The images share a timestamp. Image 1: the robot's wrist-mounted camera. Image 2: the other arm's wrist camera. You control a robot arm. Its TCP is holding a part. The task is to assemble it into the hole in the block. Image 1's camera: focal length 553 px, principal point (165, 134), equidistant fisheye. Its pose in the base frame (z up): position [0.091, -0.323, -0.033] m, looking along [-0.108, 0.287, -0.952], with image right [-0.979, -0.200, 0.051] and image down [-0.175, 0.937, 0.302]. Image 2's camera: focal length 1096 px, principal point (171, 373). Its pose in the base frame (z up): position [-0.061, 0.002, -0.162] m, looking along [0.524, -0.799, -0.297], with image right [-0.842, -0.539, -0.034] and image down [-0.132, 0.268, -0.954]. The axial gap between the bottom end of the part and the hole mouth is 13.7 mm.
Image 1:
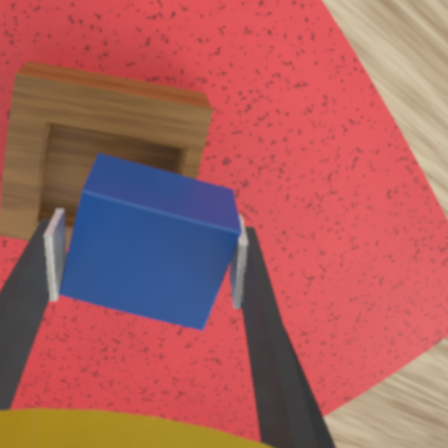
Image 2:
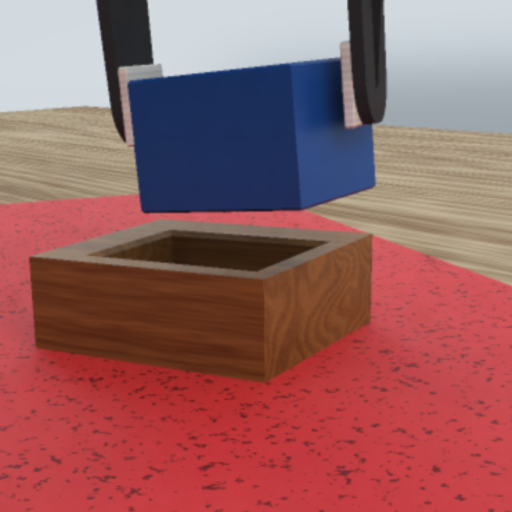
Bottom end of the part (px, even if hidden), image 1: (151, 218)
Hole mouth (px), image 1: (107, 187)
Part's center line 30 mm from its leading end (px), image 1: (146, 262)
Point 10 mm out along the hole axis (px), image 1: (106, 199)
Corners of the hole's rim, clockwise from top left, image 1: (49, 126), (183, 149), (162, 244), (36, 223)
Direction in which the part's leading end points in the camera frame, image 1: [0.03, -0.30, 0.95]
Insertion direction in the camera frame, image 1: [-0.05, -0.30, 0.95]
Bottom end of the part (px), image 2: (258, 200)
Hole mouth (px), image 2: (209, 248)
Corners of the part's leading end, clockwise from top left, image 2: (145, 213), (224, 192), (372, 188), (300, 210)
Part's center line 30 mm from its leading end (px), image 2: (248, 77)
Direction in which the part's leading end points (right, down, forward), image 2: [0.11, 0.96, 0.26]
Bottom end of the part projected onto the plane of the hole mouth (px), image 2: (259, 254)
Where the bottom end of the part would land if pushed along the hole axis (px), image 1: (150, 202)
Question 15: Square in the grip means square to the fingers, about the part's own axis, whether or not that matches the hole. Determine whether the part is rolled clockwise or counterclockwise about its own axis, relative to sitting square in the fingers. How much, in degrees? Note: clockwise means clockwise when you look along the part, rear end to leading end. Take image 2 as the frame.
Clockwise, 14°
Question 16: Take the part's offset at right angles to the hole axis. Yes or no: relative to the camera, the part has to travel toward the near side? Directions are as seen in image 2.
No
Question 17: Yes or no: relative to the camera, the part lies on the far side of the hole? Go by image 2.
No
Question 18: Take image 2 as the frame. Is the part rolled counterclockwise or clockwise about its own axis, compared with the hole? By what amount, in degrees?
Clockwise, 4°
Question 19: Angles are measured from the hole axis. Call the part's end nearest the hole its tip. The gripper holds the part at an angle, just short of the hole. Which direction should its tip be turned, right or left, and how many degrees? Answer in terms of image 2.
Left, 4 degrees
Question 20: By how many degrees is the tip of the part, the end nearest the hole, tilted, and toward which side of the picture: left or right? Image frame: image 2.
4° to the right
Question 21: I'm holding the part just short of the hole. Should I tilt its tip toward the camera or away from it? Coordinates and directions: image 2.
Away from the camera.
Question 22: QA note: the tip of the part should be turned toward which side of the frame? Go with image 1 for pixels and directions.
Left
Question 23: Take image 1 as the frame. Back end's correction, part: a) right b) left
a
